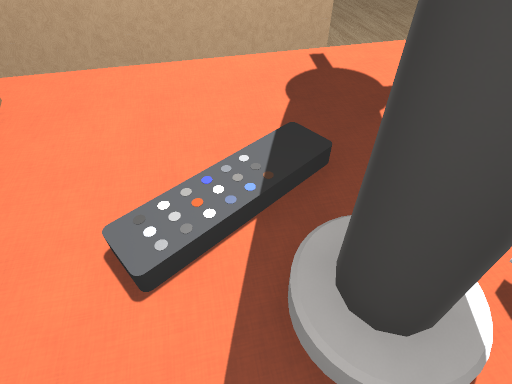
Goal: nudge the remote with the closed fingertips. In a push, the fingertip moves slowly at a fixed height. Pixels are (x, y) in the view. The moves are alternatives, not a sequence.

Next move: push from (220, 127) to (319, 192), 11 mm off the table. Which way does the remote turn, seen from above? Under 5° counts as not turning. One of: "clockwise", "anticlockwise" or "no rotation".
clockwise

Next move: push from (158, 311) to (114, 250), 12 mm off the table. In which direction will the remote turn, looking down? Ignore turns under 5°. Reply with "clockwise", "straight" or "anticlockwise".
clockwise

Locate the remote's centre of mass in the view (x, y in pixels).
(233, 189)

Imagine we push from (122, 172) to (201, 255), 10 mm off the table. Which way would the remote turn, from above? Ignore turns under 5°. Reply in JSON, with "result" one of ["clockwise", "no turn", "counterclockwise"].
{"result": "counterclockwise"}

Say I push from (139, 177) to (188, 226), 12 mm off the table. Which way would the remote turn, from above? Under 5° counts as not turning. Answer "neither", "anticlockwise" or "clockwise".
anticlockwise

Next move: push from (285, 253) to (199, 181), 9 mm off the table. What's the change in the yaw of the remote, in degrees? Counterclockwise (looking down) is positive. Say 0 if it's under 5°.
-33

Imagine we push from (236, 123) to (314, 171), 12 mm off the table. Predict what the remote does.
It slides, and turns clockwise by about 30° (seen from above).

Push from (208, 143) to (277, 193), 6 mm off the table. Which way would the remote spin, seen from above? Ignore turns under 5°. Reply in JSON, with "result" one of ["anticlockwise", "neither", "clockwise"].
{"result": "clockwise"}

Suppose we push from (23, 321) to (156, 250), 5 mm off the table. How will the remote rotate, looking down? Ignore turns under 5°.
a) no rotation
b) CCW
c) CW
a

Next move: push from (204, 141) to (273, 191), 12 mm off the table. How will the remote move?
It slides, and turns clockwise by about 35° (seen from above).
